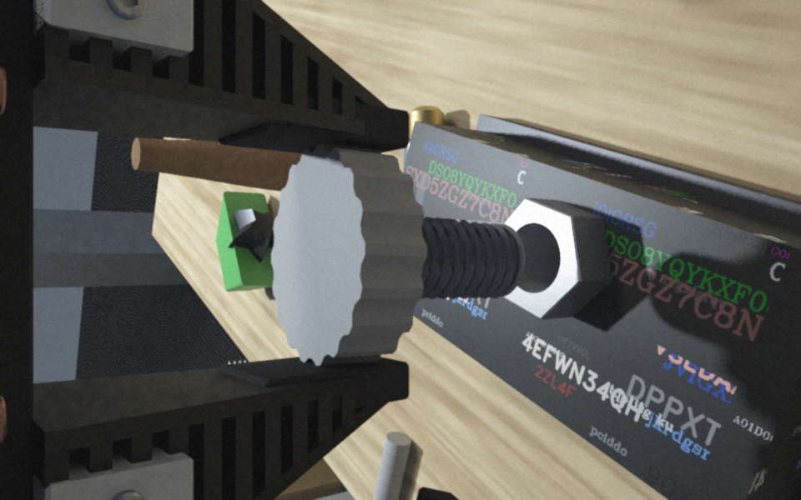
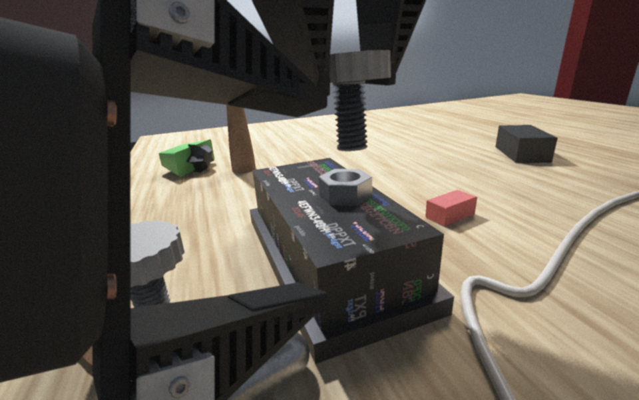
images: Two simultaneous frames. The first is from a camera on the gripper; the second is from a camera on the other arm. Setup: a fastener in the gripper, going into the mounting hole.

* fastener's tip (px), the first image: [500, 260]
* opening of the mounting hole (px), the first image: [532, 257]
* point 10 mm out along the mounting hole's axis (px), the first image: [501, 258]
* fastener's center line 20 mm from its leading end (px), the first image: [420, 257]
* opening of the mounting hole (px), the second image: [345, 176]
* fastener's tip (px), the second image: [352, 148]
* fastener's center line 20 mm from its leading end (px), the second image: [350, 106]
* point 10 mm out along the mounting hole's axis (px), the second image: [344, 158]
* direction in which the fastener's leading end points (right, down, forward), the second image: [0.08, 0.94, 0.33]
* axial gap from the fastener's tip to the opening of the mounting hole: 16 mm
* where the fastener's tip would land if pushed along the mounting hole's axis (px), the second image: [352, 179]
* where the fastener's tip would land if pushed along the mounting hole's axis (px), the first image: [552, 259]
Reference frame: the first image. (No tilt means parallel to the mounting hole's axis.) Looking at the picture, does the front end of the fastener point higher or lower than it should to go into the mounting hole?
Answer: lower
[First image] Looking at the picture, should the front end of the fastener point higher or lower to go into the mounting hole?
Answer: higher
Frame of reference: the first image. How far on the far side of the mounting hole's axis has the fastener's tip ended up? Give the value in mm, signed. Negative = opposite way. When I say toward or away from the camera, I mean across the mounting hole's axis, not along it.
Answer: -6
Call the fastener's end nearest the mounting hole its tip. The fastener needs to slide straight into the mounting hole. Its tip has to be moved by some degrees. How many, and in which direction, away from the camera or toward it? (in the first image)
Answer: 5 degrees, away from the camera.
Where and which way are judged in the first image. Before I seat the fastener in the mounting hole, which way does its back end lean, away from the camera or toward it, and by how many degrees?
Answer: Away from the camera, by 5 degrees.
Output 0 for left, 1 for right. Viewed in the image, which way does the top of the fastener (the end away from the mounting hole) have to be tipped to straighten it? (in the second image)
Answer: 1
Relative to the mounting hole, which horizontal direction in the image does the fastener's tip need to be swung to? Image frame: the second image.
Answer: Left
